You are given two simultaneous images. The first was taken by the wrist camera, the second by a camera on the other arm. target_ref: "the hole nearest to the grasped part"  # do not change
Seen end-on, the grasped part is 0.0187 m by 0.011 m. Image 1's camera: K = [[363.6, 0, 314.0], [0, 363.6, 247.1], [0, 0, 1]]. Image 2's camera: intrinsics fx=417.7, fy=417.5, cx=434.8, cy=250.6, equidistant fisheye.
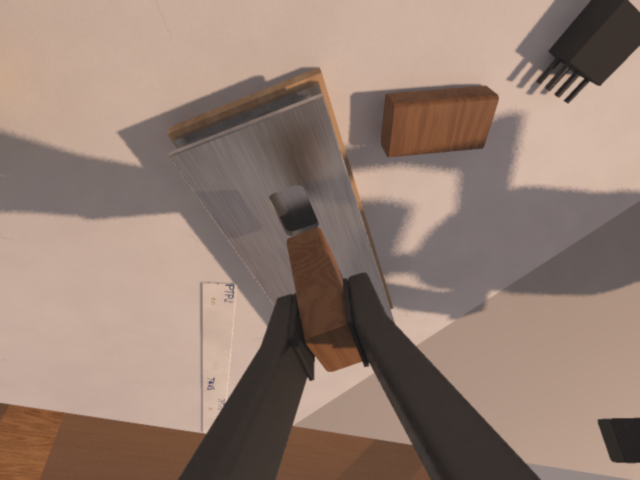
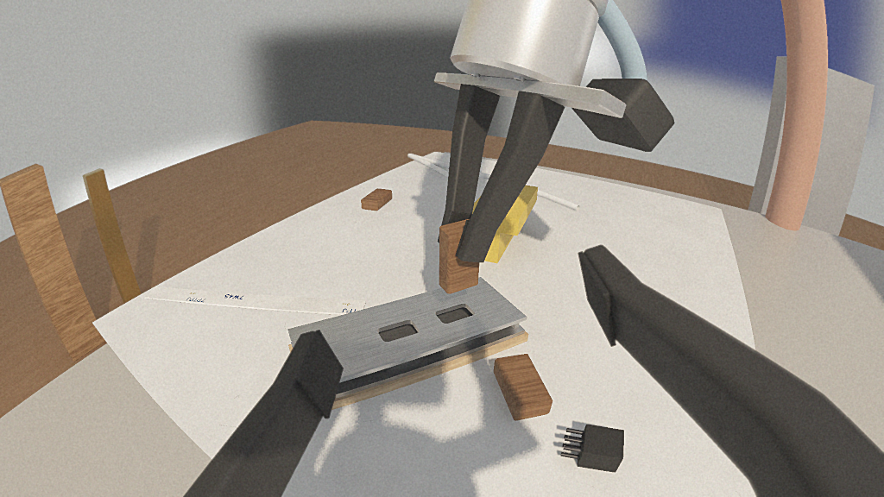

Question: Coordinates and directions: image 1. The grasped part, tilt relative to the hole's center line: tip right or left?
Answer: left
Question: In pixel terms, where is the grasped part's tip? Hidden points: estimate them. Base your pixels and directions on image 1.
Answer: x=312, y=253
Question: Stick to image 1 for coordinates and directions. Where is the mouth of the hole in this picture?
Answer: x=294, y=212
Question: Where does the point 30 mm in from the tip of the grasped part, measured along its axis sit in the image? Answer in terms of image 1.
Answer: x=334, y=337
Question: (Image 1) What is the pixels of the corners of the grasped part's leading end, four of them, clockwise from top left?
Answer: x=284, y=239, x=319, y=225, x=338, y=265, x=306, y=277
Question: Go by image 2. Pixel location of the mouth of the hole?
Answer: x=454, y=313
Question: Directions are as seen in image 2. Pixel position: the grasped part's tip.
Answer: x=458, y=283
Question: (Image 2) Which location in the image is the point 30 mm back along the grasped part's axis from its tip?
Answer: x=460, y=233
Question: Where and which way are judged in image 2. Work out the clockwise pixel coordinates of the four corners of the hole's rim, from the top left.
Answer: x=433, y=312, x=464, y=302, x=476, y=314, x=444, y=324
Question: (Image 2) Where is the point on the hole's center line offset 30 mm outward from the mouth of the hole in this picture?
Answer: x=456, y=266
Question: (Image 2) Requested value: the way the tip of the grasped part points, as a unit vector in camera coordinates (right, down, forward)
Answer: [0.00, 0.85, 0.52]
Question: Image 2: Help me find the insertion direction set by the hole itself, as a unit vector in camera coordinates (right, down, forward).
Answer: [0.00, 0.88, 0.47]
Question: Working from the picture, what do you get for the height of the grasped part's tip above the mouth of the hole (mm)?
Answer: 22 mm
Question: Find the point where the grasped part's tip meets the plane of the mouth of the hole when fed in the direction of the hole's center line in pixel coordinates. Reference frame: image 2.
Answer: x=457, y=317
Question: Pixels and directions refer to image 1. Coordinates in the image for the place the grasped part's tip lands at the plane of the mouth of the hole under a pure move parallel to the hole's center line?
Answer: x=305, y=210
